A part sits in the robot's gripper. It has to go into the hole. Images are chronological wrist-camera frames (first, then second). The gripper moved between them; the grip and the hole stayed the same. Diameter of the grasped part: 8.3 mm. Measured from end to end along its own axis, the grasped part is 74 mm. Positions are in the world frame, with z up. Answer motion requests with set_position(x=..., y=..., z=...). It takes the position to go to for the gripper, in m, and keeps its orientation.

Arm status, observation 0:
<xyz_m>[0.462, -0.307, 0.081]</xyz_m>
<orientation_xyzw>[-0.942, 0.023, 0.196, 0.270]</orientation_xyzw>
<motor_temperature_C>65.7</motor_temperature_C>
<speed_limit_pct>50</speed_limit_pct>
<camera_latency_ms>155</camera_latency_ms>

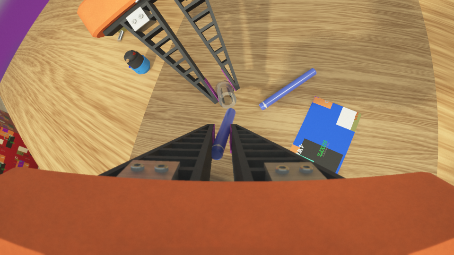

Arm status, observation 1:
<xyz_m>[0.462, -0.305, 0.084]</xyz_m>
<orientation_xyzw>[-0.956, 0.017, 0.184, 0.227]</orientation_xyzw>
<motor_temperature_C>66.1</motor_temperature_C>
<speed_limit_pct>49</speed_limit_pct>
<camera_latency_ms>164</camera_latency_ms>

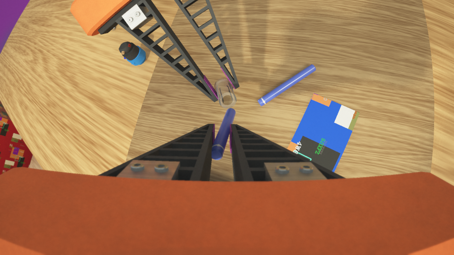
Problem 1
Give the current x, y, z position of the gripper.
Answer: [0.462, -0.305, 0.084]

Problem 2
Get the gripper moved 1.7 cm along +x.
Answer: set_position(x=0.479, y=-0.305, z=0.084)
